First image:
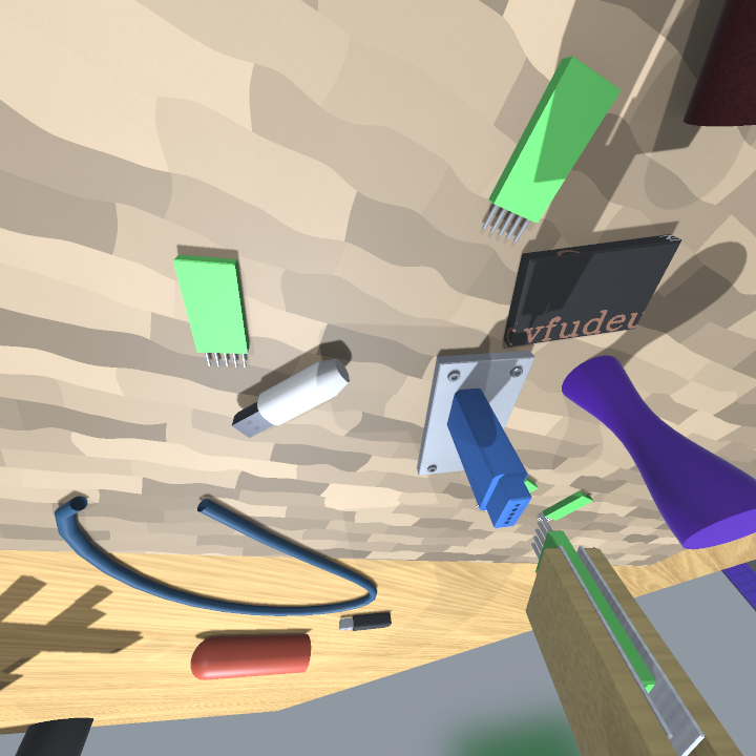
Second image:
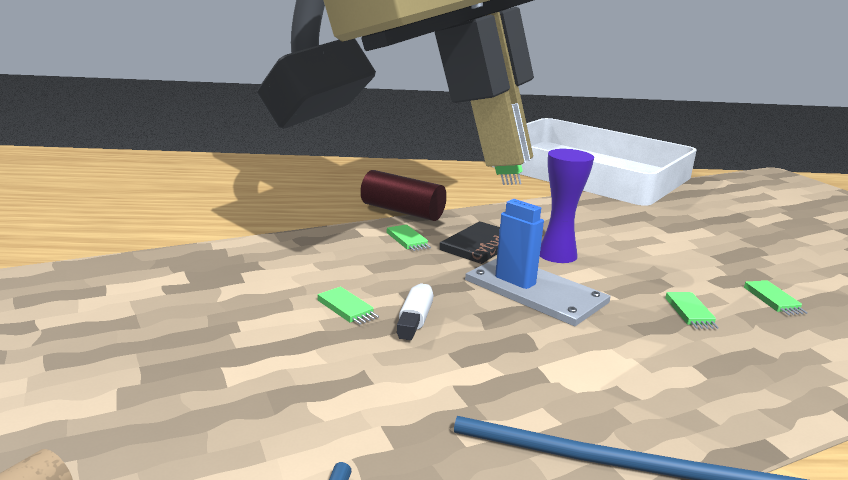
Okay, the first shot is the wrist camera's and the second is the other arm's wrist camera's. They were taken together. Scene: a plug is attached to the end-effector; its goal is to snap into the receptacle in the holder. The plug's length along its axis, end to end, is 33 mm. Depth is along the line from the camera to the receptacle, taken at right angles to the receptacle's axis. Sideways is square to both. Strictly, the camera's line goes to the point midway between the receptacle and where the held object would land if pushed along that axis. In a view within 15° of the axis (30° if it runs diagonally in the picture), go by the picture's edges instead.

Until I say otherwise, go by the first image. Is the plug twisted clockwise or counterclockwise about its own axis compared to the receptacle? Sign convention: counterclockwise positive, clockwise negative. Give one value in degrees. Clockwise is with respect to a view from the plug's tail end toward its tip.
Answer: 0
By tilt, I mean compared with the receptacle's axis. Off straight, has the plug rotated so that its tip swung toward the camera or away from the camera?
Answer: Away from the camera
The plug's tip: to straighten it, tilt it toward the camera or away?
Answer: Toward, by 18°.
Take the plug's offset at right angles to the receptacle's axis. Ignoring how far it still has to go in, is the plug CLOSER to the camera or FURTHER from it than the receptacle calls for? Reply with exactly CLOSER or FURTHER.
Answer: CLOSER
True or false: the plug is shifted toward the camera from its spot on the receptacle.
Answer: True
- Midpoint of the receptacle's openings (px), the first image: (512, 514)
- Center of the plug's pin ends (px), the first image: (537, 529)
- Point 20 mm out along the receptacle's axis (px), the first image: (549, 594)
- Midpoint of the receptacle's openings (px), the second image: (523, 204)
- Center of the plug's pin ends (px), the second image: (512, 184)
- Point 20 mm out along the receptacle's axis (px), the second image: (528, 165)
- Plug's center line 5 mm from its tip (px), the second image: (509, 174)
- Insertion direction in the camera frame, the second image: [-0.05, 0.92, 0.40]
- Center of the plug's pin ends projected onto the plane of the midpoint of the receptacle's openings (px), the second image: (510, 199)
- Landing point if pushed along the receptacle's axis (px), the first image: (522, 499)
